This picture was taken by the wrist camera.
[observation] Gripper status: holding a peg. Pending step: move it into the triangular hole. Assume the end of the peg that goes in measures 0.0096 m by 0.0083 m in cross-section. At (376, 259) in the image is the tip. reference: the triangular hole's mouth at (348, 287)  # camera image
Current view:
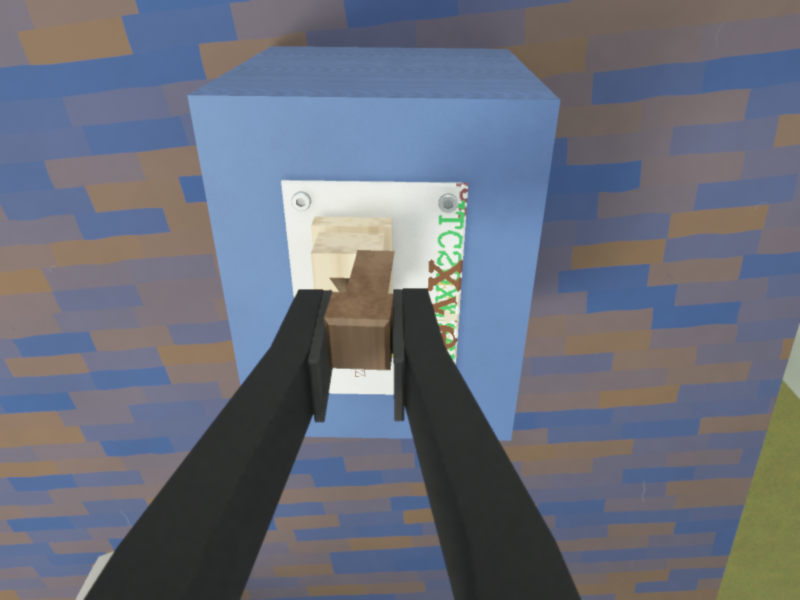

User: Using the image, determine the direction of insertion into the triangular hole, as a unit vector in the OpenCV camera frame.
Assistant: [0.02, -0.51, 0.86]

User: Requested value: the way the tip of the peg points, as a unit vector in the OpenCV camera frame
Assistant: [0.06, -0.53, 0.85]

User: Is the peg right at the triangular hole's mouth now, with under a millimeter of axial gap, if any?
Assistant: no

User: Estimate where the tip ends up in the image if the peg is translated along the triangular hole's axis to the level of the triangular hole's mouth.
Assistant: (377, 250)

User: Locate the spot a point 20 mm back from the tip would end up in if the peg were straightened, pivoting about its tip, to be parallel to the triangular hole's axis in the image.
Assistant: (370, 301)

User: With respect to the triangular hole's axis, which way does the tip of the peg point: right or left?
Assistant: right

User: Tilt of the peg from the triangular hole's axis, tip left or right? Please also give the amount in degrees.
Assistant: 2.0 deg right

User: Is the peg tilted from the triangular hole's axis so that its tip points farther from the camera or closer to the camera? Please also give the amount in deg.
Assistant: 1.9 deg closer

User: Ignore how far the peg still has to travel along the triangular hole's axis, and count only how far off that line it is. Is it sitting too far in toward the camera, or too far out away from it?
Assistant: Too far in toward the camera

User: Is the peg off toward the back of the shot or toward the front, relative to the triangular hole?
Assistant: Toward the front

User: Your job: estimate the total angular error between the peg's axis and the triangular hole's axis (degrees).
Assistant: 2.8
